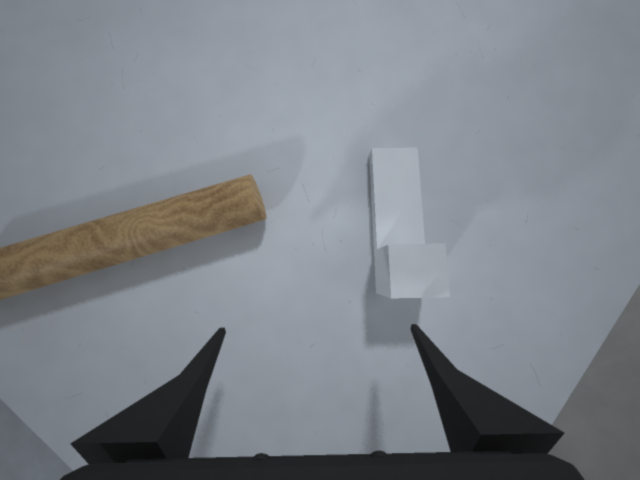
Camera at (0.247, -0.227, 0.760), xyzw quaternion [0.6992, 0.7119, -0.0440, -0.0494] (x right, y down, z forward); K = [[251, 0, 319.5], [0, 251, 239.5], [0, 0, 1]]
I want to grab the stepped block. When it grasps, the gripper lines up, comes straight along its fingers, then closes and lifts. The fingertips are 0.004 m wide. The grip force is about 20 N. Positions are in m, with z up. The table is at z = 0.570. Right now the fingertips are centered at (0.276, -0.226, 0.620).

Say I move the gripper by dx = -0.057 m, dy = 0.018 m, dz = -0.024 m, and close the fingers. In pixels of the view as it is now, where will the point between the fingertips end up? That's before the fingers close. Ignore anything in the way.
(347, 231)

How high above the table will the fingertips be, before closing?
0.025 m

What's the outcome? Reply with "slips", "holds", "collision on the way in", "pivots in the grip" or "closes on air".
collision on the way in

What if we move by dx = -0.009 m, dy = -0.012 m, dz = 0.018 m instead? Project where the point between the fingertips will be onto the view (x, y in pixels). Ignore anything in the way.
(293, 317)

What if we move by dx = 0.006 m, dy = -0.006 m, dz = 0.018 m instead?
(305, 348)

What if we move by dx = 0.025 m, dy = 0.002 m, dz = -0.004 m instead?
(321, 374)

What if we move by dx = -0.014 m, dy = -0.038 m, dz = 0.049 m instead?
(212, 316)

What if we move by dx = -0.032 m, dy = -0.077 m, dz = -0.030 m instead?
(205, 266)

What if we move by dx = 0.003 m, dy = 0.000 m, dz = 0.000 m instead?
(318, 334)
